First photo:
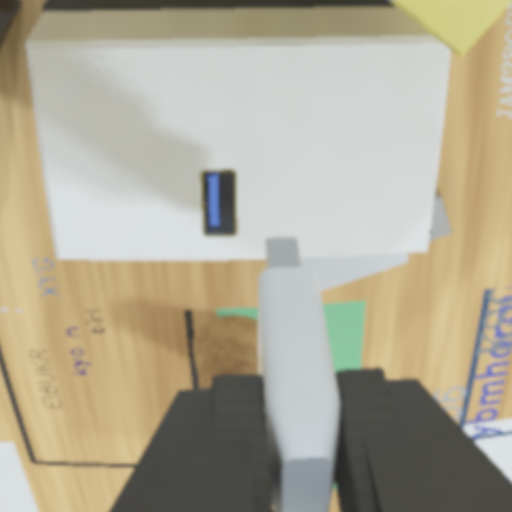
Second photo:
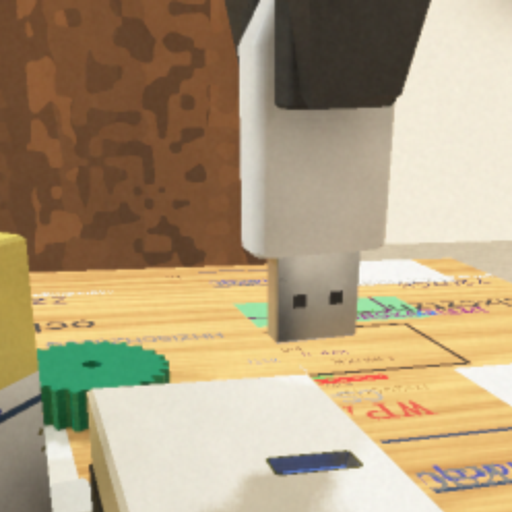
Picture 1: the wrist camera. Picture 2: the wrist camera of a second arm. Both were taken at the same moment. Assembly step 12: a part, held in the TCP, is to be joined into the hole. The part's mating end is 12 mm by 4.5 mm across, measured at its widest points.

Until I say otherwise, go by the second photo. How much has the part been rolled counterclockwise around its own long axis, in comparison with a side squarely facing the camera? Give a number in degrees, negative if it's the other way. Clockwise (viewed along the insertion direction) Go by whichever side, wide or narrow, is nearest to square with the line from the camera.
21.0
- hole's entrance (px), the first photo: (219, 204)
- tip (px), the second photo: (311, 335)

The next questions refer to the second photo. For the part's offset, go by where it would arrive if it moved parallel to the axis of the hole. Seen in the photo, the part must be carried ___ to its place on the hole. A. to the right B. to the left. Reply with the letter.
A

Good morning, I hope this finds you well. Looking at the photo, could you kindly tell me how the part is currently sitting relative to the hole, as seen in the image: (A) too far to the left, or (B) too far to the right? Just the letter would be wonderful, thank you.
A
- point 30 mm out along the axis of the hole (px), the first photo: (219, 329)
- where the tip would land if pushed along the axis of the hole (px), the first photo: (274, 210)
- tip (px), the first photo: (281, 270)
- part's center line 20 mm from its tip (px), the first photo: (291, 360)
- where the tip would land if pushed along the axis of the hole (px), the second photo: (303, 436)
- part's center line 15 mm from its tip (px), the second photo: (314, 225)

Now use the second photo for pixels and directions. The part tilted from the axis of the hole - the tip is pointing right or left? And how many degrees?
2.7 degrees right

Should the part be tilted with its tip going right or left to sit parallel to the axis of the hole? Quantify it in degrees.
2.7 degrees left
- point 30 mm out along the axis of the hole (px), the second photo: (332, 243)
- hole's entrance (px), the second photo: (314, 462)

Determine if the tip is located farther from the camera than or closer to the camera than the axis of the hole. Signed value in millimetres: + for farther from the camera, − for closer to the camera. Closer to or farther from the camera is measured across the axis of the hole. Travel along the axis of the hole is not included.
9

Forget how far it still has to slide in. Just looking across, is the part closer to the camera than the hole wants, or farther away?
farther away
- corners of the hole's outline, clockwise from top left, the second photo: (266, 459), (348, 451), (362, 466), (277, 474)
